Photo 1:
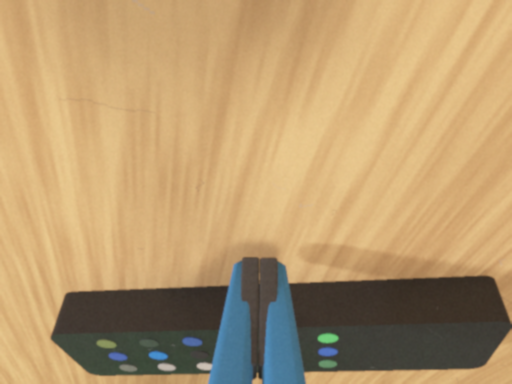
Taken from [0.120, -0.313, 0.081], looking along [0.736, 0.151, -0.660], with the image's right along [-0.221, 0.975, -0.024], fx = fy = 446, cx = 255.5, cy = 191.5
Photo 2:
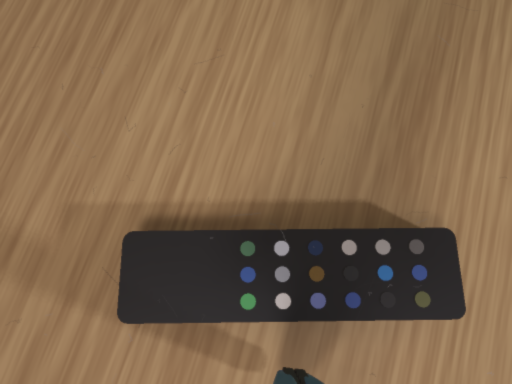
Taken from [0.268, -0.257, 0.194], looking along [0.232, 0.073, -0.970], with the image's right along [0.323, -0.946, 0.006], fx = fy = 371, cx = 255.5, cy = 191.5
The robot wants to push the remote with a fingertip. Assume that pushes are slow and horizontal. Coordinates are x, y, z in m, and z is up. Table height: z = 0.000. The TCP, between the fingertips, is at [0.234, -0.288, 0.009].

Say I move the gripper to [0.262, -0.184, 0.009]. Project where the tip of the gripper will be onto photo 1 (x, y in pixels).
[505, 340]

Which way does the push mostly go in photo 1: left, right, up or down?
right

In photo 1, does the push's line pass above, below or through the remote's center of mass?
Above it

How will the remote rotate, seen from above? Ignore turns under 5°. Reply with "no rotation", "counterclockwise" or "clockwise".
clockwise

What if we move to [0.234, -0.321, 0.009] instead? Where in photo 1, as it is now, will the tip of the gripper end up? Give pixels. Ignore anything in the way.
[147, 250]
